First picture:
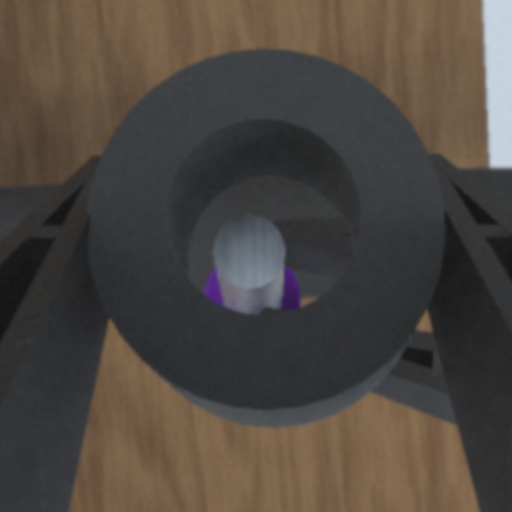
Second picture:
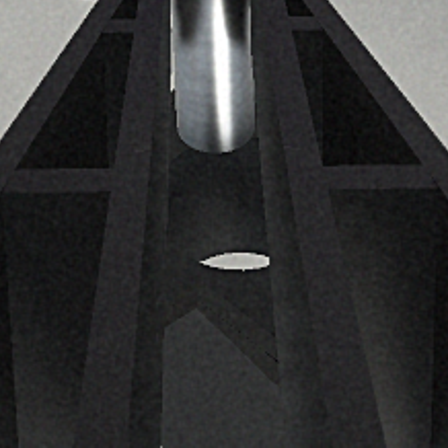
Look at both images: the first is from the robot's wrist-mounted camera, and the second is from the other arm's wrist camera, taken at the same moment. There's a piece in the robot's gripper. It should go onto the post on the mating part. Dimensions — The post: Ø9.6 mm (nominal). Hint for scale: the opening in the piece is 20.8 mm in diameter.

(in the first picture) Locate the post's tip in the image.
[249, 251]
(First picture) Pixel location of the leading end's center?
[270, 257]
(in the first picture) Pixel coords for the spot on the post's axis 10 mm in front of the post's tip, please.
[247, 232]
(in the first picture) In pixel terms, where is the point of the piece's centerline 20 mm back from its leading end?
[263, 213]
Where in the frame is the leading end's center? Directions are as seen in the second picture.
[237, 198]
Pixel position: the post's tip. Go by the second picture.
[215, 125]
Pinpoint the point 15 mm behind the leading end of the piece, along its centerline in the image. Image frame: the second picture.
[240, 287]
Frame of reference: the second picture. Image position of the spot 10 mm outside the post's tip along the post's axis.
[218, 190]
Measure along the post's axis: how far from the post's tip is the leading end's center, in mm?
8.4 mm
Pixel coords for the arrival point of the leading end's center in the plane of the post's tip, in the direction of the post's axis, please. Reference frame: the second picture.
[235, 142]
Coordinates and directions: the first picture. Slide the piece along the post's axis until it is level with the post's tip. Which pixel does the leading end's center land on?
[270, 272]
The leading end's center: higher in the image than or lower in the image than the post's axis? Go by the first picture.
Lower
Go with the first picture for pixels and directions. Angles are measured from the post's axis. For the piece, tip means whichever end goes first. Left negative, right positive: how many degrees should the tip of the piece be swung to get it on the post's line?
-2°
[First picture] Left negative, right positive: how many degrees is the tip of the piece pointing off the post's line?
2°
